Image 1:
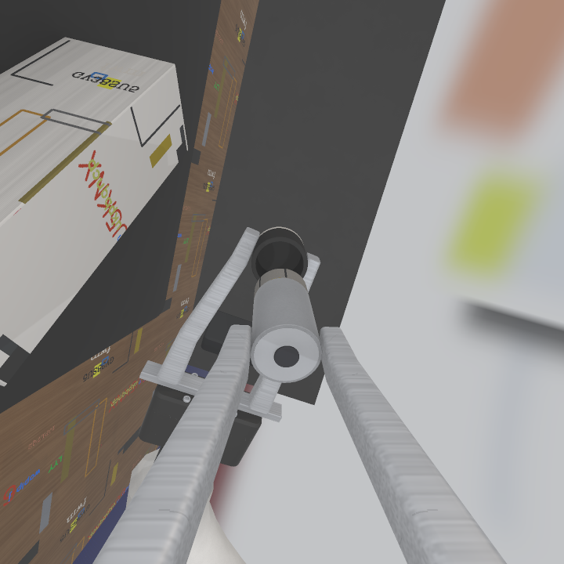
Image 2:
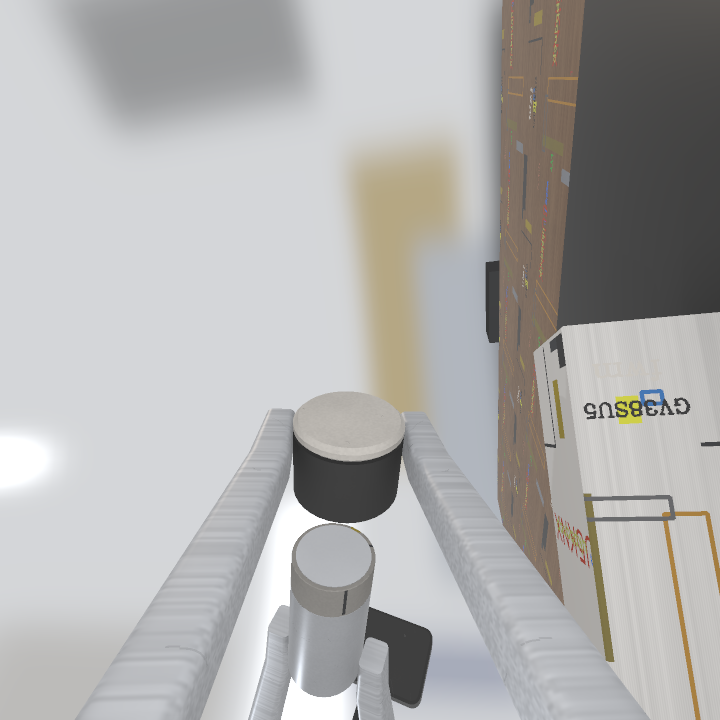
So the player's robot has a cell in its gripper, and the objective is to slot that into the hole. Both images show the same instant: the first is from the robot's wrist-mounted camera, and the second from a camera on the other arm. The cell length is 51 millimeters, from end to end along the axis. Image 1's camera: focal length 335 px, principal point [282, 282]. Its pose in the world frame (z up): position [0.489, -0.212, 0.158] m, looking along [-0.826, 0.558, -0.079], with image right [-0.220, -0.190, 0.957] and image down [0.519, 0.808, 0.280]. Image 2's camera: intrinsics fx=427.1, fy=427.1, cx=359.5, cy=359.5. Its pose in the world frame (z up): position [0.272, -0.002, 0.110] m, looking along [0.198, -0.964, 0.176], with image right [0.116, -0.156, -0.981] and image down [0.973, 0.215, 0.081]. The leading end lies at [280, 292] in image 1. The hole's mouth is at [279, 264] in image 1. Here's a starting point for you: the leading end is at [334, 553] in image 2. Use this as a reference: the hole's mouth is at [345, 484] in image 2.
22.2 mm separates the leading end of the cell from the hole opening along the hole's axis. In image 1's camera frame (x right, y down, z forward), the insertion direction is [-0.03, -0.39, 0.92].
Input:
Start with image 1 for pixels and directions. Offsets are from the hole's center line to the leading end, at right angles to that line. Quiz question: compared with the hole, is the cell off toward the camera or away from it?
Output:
Away from it
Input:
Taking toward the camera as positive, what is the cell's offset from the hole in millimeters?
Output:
-6.4 mm
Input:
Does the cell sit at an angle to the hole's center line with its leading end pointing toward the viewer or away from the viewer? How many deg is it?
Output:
2° toward
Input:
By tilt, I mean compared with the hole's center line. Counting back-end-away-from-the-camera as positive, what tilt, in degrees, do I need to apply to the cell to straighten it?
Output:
-2 degrees
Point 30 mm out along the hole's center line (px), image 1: [280, 286]
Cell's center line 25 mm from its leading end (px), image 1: [283, 319]
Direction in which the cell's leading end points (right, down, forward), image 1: [-0.04, -0.43, 0.90]
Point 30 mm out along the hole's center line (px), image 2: [341, 555]
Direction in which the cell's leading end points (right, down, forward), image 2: [0.09, -0.92, -0.39]
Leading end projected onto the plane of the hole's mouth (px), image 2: [336, 498]
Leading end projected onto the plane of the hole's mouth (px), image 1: [279, 275]
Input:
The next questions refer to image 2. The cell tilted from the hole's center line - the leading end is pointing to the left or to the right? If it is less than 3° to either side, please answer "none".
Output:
none
